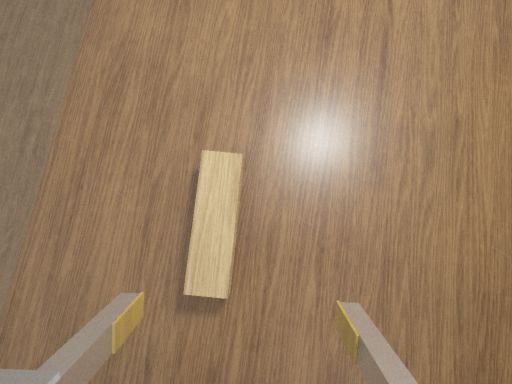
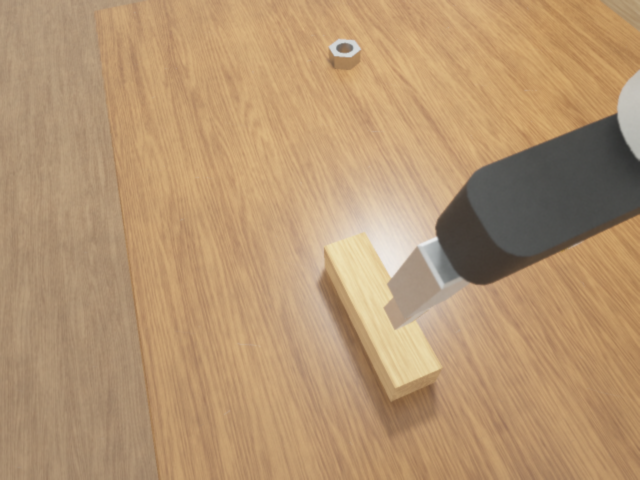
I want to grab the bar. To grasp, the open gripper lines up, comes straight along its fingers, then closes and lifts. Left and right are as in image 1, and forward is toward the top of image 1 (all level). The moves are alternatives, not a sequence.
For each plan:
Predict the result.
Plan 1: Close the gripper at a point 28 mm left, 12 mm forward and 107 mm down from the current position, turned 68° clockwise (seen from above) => A finger hits the bar on the way in.
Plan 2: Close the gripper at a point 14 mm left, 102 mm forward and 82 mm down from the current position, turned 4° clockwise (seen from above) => The fingers miss it, and close on air.
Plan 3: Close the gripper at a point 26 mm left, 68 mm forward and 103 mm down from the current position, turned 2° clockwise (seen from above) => It's held firmly, and lifts cleanly.
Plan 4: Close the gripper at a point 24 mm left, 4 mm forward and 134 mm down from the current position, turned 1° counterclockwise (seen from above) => A finger hits the table on the way in.
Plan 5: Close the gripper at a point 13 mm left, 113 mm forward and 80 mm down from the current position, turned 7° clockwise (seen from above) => The fingers miss it, and close on air.
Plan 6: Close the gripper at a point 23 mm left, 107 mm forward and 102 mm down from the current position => It's held firmly, and lifts cleanly.
